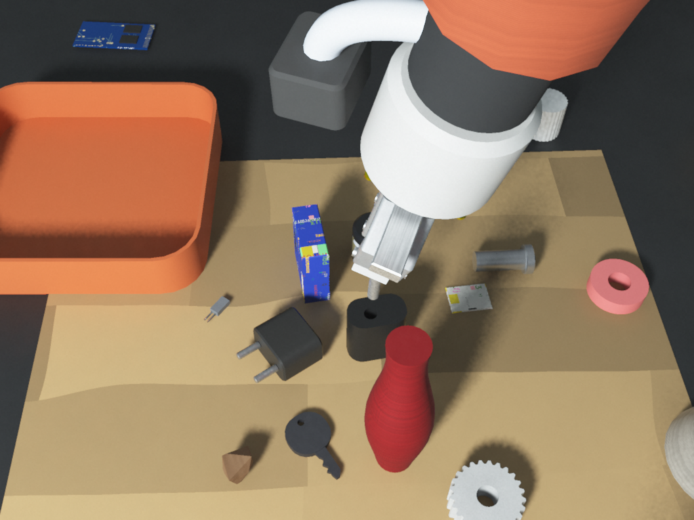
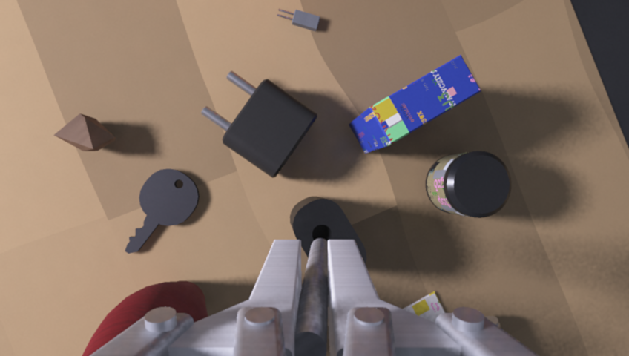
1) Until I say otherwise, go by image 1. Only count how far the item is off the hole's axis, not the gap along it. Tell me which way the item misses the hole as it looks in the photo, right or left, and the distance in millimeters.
Right, 0.8 millimeters
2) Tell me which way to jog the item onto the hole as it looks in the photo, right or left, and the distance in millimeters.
Left, 0.8 millimeters
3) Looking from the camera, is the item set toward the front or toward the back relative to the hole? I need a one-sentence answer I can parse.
It is set toward the front.
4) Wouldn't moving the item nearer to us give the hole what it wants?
No
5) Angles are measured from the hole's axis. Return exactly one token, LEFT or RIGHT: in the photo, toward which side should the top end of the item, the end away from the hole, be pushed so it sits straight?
LEFT
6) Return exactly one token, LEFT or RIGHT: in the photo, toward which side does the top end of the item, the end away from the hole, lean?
RIGHT
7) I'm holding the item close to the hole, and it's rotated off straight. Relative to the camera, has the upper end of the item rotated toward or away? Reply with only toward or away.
toward
